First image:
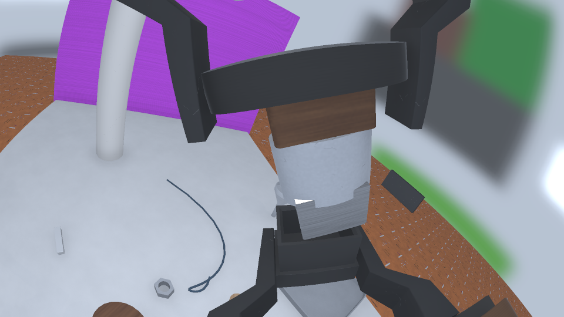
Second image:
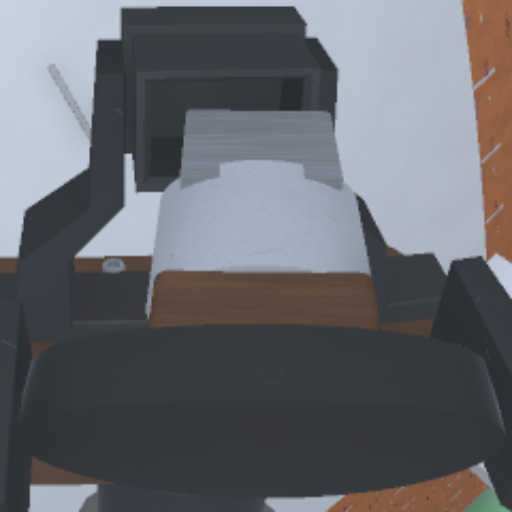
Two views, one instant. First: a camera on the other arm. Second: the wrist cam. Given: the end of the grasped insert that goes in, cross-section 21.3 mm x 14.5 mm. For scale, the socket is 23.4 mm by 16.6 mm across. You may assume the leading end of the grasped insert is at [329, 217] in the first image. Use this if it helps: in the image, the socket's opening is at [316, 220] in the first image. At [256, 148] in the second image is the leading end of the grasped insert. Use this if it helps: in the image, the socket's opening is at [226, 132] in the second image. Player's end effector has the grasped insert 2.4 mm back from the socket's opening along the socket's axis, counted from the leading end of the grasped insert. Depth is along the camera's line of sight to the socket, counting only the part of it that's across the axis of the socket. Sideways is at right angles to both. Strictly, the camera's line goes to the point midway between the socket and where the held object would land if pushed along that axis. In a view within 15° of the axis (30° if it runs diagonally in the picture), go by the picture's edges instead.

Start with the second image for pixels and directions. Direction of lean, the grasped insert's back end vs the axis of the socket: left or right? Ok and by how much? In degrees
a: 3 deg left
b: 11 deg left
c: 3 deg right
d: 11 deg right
b
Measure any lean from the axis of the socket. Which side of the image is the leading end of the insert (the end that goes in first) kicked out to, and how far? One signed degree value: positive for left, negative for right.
-11°
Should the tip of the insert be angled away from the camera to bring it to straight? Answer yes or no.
yes
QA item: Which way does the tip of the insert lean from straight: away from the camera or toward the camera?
The tip leans 2° toward the camera.
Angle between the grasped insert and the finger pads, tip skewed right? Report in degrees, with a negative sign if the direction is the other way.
+9
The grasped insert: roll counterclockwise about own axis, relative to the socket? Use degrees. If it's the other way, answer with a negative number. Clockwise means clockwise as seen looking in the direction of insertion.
+3
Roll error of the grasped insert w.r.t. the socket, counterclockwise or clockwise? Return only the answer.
Counterclockwise
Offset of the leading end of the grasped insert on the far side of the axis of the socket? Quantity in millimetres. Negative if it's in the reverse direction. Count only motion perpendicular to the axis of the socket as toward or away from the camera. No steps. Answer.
+3
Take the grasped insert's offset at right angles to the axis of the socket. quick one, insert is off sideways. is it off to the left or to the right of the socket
to the right
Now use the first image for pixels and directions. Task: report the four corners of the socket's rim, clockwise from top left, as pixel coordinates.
[281, 208], [341, 204], [354, 233], [284, 240]
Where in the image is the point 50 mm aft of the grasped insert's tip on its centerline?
[312, 62]
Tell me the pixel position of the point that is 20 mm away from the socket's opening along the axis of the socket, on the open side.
[319, 171]
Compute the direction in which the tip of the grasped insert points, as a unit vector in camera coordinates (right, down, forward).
[0.19, 0.84, 0.50]
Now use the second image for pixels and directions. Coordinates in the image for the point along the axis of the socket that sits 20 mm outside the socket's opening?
[250, 205]
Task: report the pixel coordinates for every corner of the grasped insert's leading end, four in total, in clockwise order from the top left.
[190, 109], [326, 111], [318, 184], [190, 183]
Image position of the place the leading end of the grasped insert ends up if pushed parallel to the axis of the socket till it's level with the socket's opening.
[253, 141]
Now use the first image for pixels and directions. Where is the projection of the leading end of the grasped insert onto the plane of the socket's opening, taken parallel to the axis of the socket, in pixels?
[328, 222]
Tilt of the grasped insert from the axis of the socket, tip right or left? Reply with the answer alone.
Right
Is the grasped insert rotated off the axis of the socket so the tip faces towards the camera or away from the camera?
Away
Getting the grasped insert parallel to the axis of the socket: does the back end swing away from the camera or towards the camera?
Away
